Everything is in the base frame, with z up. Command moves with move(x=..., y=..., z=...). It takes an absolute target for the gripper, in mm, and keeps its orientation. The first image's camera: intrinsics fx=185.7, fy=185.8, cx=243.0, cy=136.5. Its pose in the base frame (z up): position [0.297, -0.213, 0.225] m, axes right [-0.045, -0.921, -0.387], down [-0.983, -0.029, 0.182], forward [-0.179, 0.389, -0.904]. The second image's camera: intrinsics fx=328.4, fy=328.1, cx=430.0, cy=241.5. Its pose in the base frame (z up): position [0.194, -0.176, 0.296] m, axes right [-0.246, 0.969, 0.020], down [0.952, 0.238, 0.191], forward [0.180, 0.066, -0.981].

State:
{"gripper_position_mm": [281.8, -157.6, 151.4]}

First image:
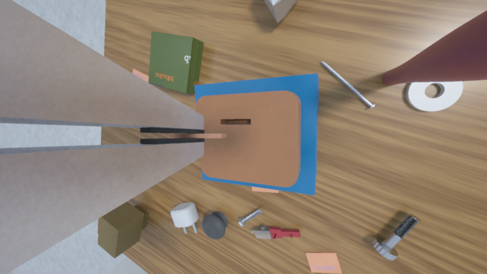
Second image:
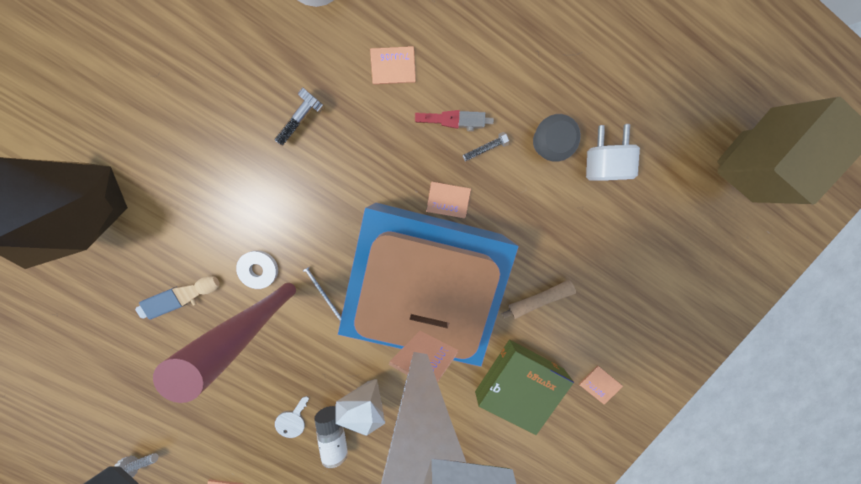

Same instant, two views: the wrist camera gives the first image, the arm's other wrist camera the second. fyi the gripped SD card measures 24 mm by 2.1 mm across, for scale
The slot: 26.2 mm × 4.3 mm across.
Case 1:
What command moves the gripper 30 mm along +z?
move(x=281.8, y=-157.6, z=181.4)

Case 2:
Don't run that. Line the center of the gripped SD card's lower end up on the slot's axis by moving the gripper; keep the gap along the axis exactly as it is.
move(x=286.6, y=-160.9, z=151.4)
